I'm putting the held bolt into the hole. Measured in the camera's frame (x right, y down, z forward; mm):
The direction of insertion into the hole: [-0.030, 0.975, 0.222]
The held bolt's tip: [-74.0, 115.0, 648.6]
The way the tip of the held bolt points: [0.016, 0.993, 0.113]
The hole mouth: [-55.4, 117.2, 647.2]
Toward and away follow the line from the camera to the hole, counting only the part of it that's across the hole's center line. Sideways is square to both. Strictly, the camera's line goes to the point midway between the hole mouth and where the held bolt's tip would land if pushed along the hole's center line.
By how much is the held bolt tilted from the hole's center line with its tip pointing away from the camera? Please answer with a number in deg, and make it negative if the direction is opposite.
-7

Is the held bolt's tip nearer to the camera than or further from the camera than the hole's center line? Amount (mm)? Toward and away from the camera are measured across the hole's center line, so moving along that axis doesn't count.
3.6 mm further

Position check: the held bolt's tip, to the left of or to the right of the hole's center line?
Left

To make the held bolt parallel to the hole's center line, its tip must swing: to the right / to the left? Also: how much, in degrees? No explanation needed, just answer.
2 deg left
